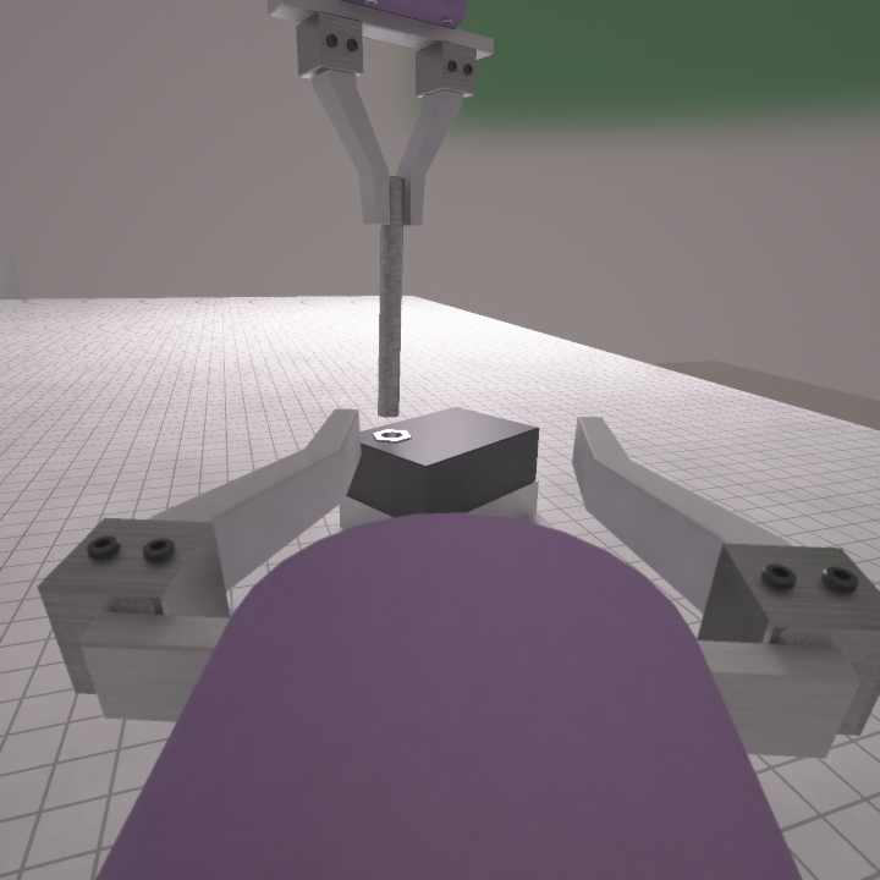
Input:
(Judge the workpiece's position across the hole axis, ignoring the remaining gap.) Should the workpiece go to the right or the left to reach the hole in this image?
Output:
The right
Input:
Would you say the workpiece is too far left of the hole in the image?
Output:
Yes
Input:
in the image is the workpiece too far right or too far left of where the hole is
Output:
too far left
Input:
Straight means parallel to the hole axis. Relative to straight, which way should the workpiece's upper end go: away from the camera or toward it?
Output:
Its upper end should go toward the camera.
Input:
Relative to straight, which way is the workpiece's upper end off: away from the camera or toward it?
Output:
Its upper end is off away from the camera.
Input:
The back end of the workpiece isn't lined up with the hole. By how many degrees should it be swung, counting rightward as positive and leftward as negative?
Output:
-2°
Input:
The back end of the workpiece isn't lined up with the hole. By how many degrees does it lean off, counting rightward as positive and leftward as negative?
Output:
+2°
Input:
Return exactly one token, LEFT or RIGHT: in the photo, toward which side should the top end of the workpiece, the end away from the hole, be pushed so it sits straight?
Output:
LEFT
